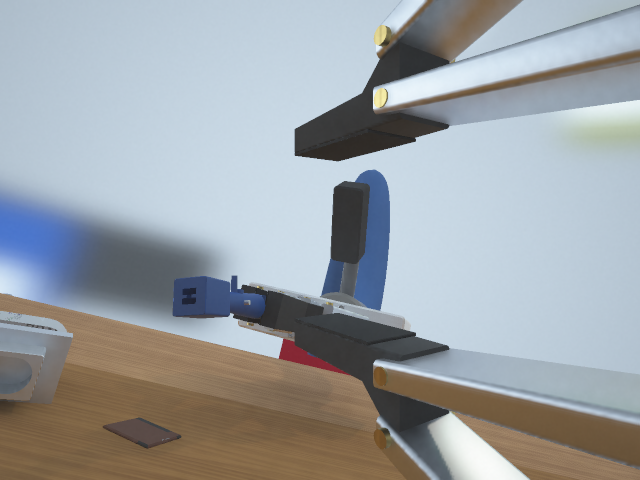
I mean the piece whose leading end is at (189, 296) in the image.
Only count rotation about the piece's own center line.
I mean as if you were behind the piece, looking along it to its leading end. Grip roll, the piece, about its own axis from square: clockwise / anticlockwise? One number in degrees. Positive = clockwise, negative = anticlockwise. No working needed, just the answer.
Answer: +16.0
